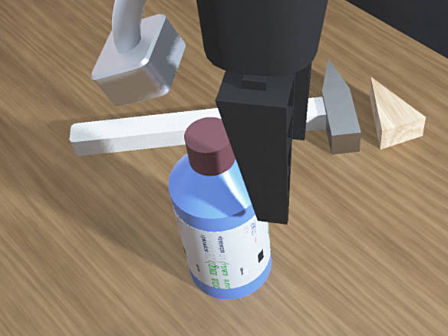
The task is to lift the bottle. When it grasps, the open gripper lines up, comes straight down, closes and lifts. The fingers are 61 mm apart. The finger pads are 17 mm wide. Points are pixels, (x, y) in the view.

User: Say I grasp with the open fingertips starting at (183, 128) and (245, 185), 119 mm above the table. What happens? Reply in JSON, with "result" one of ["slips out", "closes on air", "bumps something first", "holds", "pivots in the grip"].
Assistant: {"result": "holds"}
